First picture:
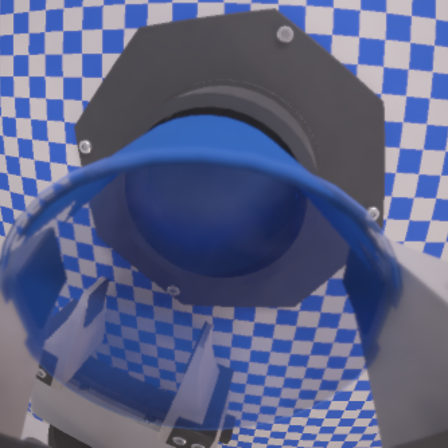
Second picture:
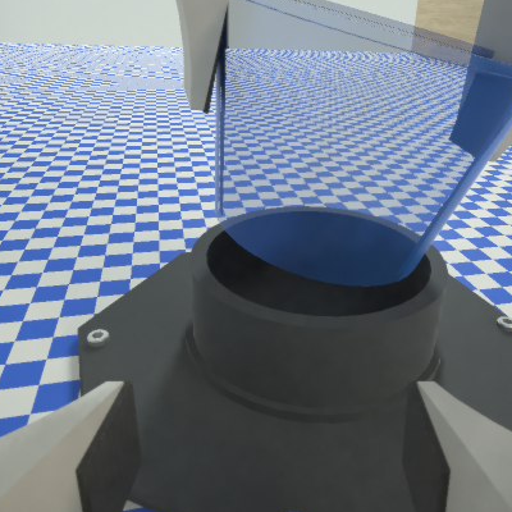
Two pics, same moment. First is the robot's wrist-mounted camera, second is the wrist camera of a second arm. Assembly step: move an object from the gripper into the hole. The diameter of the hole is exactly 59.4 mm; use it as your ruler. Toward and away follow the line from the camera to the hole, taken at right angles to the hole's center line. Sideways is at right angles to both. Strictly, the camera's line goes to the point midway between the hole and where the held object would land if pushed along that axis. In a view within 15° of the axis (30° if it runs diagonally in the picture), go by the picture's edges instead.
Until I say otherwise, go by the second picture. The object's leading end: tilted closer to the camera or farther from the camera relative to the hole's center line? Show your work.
If it were straight, the object would be seen about 66° from end-on
It's seen about 65° from end-on
Its back end leans 66 - 65 = 1° closer to the camera, so its leading end points farther from the camera
Answer: farther
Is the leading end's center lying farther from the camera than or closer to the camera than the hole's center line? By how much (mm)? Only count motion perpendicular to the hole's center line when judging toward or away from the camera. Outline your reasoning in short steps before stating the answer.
The second picture: leading end at (317, 224), hole at (318, 253)
The first picture: leading end at (205, 205), hole at (211, 200)
Let g be the gap along the axis, d the offset away from the second picture's camera, and s the offset to the right in the second picture
s ≈ -0.7 mm
In the second picture it looks 7.5 mm out along the axis: 0.89 g + 0.45 d = 7.5
In the first picture it looks 2.0 mm out along the axis: 0.44 g - 0.89 d - 0.09 s = 2.0
Solving: g = 7.6 mm, d = 1.6 mm
Answer: 1.6 mm farther
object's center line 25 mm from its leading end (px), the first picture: (202, 257)
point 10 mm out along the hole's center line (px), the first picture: (204, 213)
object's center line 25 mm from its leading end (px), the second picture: (345, 135)
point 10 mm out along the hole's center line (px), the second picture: (320, 218)
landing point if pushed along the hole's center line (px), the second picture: (315, 250)
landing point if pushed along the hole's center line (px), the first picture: (211, 195)
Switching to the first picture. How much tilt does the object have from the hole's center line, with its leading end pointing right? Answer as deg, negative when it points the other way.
-12
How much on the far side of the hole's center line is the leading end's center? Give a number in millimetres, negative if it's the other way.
-1.4
